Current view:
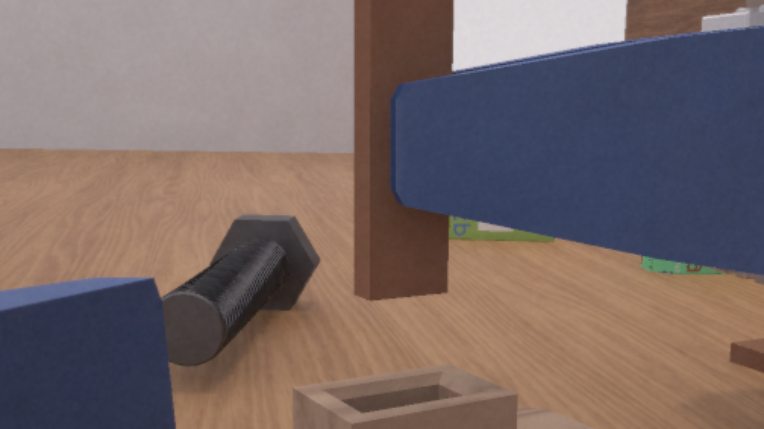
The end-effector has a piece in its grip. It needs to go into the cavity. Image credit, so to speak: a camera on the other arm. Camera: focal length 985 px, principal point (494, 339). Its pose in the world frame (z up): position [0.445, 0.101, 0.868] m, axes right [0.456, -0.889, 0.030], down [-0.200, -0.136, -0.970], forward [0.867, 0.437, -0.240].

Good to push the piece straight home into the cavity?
Yes. It's lined up and straight, so slide it straight in.
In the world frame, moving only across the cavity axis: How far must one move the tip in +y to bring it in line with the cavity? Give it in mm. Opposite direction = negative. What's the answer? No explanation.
-1.6
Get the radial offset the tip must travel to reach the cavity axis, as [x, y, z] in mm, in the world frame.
[-1.0, -1.6, 0.0]
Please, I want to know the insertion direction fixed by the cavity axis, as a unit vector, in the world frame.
[0.00, 0.00, -1.00]
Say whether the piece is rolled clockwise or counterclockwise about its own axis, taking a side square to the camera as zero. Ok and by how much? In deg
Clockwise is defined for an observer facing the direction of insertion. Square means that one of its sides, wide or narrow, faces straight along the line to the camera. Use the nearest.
counterclockwise, 30°
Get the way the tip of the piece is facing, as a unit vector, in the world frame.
[0.00, 0.01, -1.00]
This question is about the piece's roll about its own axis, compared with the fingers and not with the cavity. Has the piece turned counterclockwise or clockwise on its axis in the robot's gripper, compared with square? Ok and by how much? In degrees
counterclockwise, 15°
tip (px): (401, 294)
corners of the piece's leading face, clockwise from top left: (353, 294), (430, 287), (447, 293), (369, 301)
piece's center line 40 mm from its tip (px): (403, 56)
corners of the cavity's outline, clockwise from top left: (336, 390), (439, 374), (473, 390), (366, 408)
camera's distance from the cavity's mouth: 17.6 cm
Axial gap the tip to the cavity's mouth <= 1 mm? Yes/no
no
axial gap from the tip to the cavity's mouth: 17.2 mm
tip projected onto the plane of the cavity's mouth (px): (400, 387)
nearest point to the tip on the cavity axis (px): (405, 295)
